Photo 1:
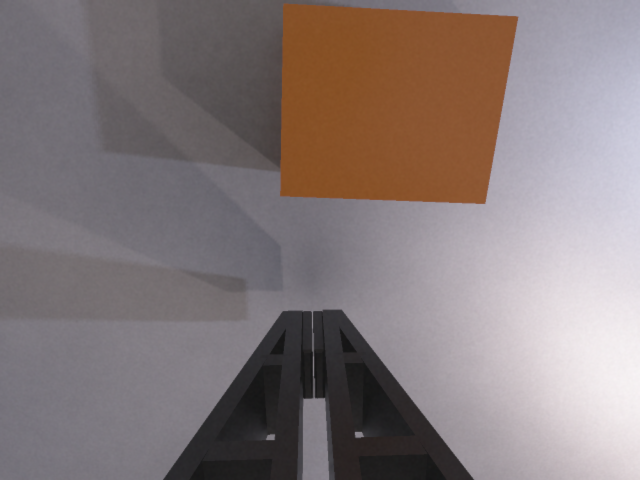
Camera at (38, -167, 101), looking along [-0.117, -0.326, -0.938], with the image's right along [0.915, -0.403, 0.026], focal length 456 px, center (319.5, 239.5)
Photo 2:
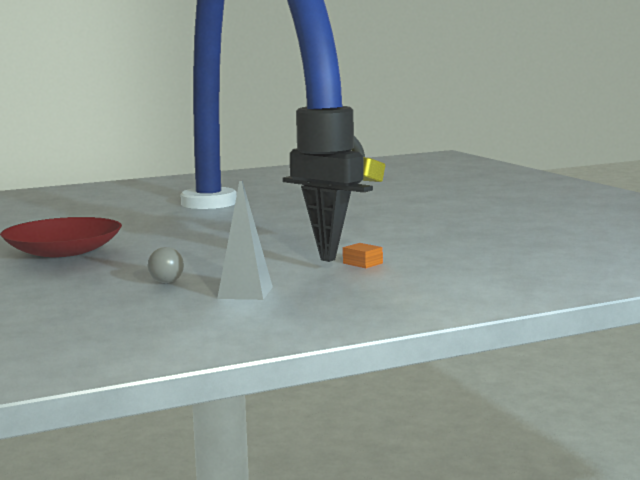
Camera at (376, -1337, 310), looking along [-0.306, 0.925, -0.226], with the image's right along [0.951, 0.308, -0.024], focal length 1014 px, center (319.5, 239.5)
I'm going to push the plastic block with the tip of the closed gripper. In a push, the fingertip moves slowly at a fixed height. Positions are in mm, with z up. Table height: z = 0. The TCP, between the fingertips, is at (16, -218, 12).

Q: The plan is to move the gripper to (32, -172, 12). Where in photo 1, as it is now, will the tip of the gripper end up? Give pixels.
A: (292, 108)

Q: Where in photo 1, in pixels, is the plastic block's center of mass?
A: (382, 107)

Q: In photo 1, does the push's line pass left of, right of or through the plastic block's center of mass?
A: Left of it

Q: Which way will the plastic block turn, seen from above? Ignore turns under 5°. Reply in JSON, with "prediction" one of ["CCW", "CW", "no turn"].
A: {"prediction": "CW"}
